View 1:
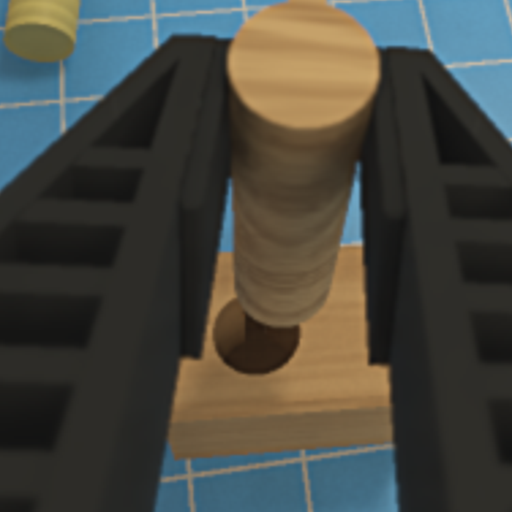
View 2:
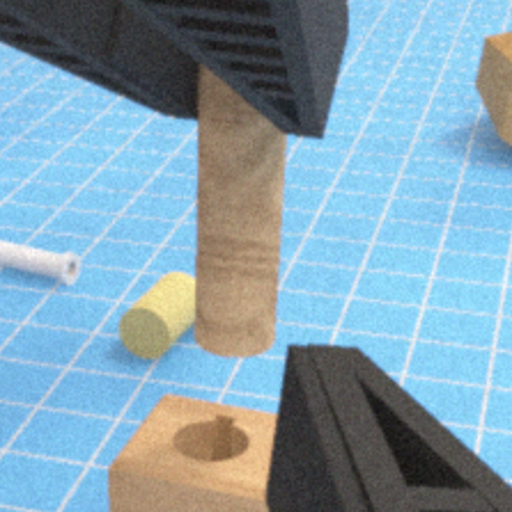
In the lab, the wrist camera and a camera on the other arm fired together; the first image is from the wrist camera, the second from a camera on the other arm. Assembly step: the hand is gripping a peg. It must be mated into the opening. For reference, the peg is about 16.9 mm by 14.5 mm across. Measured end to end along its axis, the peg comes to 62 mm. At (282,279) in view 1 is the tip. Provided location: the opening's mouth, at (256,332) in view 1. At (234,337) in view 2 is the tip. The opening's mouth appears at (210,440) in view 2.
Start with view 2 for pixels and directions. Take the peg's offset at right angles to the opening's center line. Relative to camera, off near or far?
Near

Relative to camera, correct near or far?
Far

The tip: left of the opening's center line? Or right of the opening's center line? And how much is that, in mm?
3.8 mm right

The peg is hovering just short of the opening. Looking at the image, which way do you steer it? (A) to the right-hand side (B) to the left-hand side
B

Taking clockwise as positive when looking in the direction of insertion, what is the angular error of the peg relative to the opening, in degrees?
6°

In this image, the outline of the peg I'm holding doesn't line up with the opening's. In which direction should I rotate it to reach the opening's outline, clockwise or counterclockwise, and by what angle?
Counterclockwise, 6°.

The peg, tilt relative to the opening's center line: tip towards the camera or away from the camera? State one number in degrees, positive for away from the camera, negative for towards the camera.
2

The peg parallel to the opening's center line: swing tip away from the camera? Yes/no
No

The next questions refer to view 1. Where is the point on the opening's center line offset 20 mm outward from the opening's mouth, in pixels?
(255,289)

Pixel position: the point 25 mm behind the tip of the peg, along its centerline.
(289,214)

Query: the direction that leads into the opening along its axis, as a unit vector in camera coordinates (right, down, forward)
[-0.09, 0.50, 0.86]

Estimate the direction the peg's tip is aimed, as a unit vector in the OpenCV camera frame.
[-0.11, 0.46, 0.88]

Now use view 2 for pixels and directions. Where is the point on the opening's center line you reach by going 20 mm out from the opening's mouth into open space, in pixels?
(213,348)

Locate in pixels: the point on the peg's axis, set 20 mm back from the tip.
(238,236)

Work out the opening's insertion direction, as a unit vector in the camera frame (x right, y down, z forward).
[0.01, 0.85, 0.53]

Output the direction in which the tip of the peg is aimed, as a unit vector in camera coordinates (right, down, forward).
[0.01, 0.83, 0.56]

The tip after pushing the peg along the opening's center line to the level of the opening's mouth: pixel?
(231,444)

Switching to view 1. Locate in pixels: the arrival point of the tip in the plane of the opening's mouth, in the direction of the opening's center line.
(280,330)

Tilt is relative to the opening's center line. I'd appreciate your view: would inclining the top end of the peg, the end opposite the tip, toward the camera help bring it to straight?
No

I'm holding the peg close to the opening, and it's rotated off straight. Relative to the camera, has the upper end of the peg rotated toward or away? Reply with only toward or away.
toward
